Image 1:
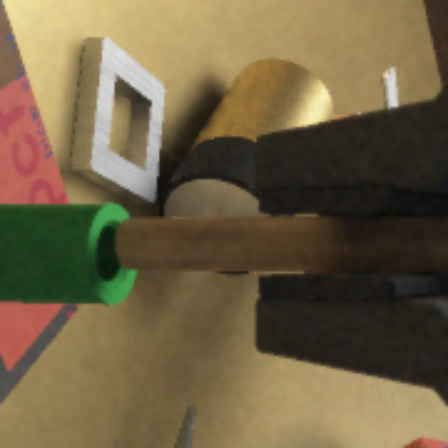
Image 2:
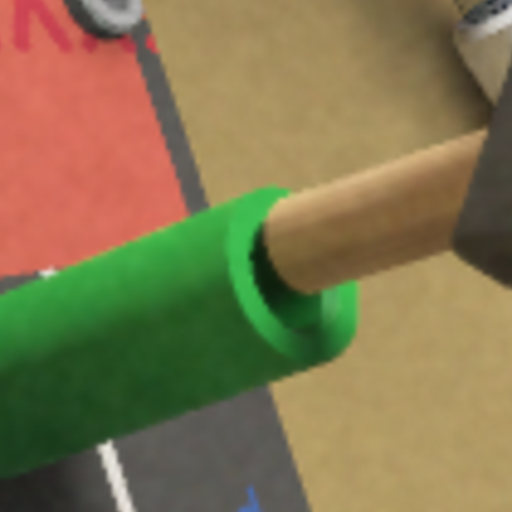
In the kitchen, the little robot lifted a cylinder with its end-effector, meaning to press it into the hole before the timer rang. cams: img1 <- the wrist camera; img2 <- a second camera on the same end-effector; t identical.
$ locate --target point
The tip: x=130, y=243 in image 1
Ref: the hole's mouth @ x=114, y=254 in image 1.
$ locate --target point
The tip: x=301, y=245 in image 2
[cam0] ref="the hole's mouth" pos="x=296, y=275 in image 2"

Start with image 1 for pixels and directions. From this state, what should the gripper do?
Swing the cylinder's tail end 3 degrees away from the camera, pivoting on its tip. Move the cylinder 1.1 mm down in the image and 1.1 mm toward the camera. Then push it straight in.
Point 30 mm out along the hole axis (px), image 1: x=381, y=255
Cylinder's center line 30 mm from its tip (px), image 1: x=391, y=244
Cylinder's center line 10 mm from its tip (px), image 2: x=438, y=200
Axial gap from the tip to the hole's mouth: 1.3 mm
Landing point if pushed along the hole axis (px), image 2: x=283, y=252
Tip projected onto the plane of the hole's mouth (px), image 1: x=118, y=243

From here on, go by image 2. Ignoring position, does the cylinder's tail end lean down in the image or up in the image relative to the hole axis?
Down

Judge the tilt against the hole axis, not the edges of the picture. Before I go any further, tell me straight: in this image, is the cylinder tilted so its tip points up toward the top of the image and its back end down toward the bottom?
Yes
